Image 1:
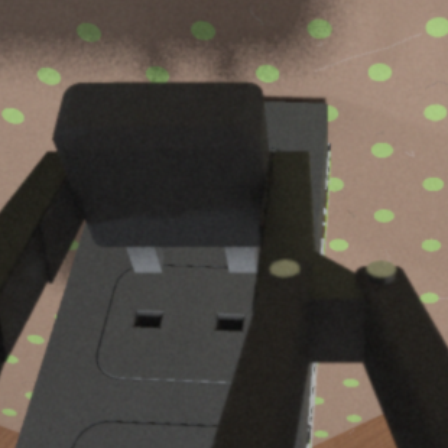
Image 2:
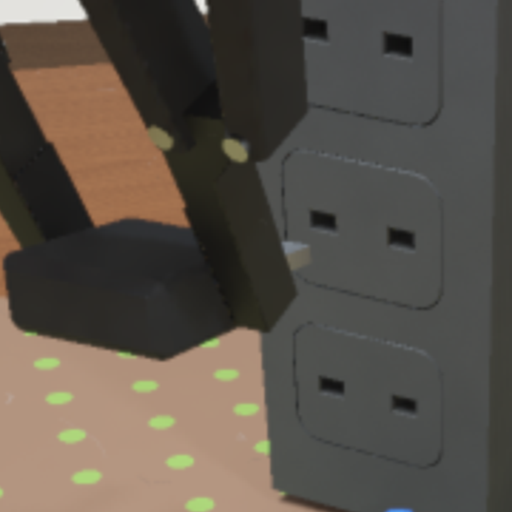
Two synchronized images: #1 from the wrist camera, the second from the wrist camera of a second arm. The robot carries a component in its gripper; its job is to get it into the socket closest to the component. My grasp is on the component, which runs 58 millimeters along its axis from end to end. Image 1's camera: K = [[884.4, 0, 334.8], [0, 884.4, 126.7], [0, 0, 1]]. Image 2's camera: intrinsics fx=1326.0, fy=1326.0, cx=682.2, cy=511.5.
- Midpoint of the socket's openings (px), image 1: [188, 320]
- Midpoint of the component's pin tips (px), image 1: [196, 266]
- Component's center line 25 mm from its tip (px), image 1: [182, 206]
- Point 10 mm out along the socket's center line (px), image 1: [184, 299]
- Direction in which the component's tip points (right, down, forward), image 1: [0.00, 0.63, 0.78]
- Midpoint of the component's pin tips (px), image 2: [257, 243]
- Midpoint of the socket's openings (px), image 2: [361, 231]
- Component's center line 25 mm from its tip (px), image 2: [188, 269]
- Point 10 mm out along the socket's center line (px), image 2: [340, 243]
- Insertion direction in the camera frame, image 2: [0.32, -0.48, 0.82]
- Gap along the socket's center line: 34 mm
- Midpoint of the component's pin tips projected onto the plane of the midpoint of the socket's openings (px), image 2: [336, 201]
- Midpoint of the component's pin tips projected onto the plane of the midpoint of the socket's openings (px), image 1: [211, 342]
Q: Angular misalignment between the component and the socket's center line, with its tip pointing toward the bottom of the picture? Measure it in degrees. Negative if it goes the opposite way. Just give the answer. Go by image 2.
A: 4.8
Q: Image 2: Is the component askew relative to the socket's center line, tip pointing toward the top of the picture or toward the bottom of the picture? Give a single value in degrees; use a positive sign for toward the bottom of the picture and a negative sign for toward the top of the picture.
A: 4.8
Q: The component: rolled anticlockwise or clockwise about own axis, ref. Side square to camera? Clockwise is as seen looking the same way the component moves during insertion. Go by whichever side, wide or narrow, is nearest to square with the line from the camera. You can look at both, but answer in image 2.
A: Clockwise
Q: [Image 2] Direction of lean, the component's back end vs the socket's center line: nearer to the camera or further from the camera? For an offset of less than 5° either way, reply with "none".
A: none
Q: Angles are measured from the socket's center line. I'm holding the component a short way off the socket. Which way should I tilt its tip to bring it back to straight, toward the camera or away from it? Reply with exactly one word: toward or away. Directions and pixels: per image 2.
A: toward
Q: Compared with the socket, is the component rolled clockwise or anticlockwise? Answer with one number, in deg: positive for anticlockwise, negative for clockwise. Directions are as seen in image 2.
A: 2.7
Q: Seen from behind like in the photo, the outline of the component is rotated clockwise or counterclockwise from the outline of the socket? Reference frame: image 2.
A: counterclockwise
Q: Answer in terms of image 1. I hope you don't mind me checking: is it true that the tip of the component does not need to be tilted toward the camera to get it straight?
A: No
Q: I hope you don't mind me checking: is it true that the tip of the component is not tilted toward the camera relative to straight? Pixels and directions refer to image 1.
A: Yes
